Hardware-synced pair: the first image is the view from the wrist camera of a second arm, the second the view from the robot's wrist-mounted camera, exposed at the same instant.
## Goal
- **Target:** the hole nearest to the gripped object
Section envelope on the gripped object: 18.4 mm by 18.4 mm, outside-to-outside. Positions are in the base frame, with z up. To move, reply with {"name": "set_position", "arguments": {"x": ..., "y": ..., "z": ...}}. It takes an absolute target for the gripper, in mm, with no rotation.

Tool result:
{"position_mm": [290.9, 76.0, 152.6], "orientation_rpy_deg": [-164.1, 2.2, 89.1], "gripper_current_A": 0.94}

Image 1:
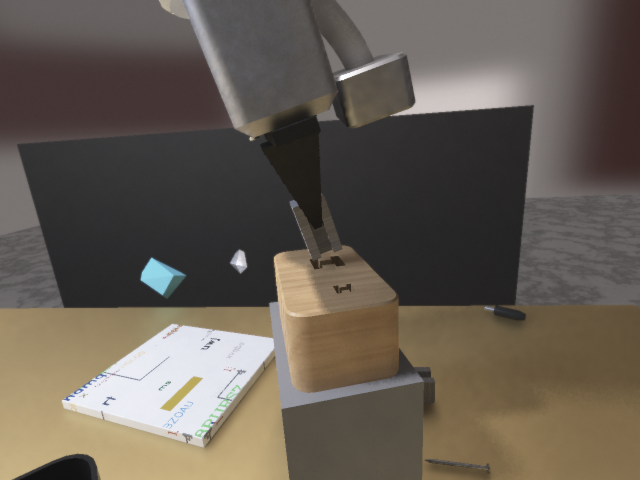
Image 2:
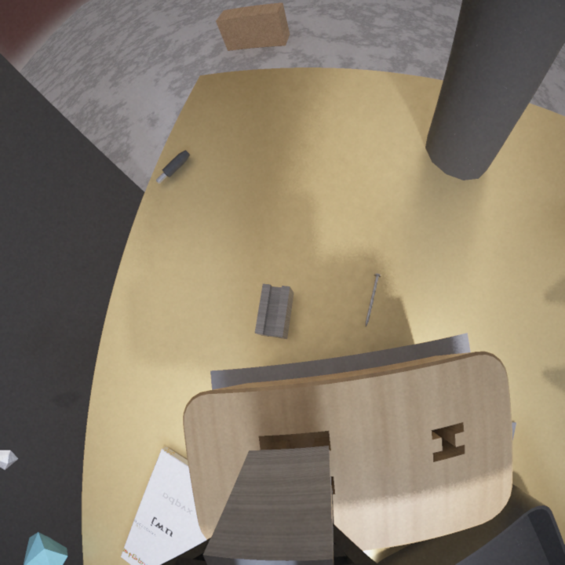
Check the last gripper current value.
0.94 A

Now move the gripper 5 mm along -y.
{"name": "set_position", "arguments": {"x": 290.9, "y": 71.0, "z": 152.6}}
